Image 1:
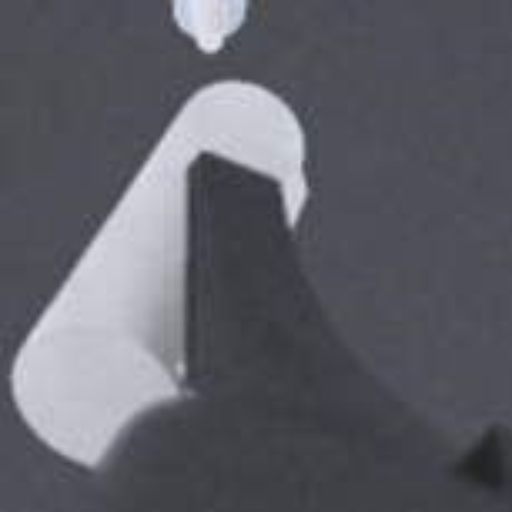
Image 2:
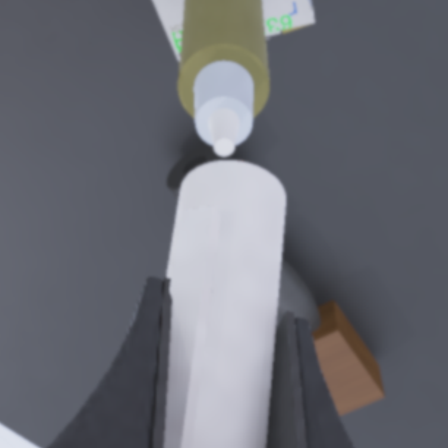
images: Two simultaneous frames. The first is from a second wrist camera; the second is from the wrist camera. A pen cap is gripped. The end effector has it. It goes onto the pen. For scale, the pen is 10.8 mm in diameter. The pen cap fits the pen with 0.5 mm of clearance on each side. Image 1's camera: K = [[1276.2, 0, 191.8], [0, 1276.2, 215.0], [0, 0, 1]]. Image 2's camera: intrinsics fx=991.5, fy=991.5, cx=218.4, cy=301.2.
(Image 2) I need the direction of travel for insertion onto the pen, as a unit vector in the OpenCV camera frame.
[0.00, -0.62, 0.78]
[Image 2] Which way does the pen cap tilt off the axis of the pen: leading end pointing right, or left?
right
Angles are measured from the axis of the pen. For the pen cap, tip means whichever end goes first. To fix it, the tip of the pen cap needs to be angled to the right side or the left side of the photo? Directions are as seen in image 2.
It needs to be angled to the left side.
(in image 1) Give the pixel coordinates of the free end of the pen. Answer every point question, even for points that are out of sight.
[210, 40]
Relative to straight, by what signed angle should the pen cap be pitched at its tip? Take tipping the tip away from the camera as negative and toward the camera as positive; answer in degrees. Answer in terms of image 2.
-16.7°
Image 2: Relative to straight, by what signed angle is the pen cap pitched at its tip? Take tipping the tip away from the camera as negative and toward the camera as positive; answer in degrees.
+16.7°
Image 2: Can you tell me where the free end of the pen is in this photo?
[224, 147]
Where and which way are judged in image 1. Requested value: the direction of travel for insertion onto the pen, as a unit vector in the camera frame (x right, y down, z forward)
[0.00, -0.62, 0.78]
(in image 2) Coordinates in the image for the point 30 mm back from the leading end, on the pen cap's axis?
[212, 370]
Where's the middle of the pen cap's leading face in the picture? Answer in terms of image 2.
[233, 195]
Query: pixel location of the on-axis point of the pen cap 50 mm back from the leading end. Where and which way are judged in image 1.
[97, 397]
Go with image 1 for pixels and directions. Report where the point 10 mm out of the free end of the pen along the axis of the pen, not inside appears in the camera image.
[210, 82]
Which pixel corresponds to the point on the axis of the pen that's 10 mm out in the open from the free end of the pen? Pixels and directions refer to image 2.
[224, 179]
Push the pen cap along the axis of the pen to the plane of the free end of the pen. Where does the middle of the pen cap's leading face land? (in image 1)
[235, 51]
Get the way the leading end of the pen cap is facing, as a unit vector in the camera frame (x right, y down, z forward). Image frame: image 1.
[0.28, -0.49, 0.83]
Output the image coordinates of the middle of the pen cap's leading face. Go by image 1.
[240, 141]
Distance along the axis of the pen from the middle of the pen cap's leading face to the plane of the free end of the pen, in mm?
20 mm
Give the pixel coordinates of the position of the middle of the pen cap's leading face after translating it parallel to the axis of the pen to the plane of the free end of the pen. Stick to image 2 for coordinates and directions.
[231, 128]
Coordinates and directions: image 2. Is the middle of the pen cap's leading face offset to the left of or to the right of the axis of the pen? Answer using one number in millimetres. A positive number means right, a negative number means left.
1
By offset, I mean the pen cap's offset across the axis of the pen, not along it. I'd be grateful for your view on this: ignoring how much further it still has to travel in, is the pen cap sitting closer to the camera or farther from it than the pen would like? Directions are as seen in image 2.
closer
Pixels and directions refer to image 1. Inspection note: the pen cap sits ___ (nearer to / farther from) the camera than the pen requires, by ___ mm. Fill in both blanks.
Farther from, 2 mm
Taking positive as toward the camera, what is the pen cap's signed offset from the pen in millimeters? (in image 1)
-2 mm
